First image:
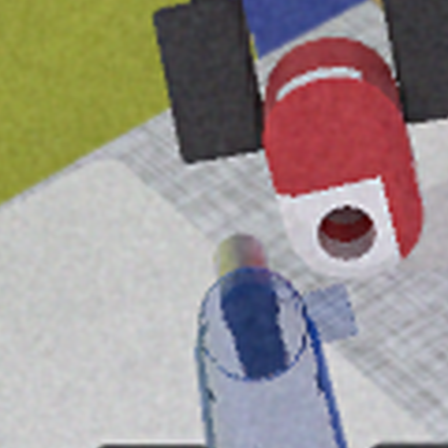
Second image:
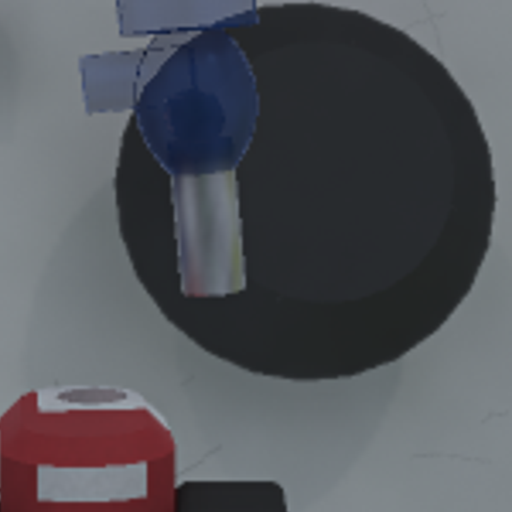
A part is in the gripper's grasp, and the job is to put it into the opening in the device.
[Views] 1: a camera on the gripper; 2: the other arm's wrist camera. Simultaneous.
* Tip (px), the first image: (240, 257)
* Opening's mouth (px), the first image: (346, 233)
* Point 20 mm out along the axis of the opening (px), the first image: (351, 304)
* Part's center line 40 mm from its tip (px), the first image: (270, 416)
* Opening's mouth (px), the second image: (92, 395)
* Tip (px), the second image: (213, 290)
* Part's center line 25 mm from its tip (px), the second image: (189, 33)
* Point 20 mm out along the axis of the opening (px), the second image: (90, 197)
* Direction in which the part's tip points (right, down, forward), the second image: [0.11, 0.95, 0.31]
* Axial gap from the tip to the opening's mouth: 11.3 mm
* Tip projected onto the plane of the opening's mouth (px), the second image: (213, 404)
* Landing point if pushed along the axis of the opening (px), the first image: (242, 219)
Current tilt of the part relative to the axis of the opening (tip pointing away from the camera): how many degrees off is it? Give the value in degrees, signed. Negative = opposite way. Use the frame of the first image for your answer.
1
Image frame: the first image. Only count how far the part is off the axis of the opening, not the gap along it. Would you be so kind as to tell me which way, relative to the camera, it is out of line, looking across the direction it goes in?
Toward the camera
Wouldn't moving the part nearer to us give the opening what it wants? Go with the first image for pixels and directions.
No
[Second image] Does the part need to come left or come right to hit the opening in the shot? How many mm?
Left, 12.0 mm
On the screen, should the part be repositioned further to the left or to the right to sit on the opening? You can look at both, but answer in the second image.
It should be repositioned further to the left.
